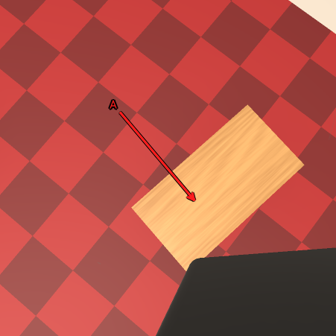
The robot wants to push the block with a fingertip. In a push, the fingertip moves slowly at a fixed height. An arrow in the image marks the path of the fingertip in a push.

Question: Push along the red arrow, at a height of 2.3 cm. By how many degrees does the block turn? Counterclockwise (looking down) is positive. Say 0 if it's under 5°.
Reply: 31
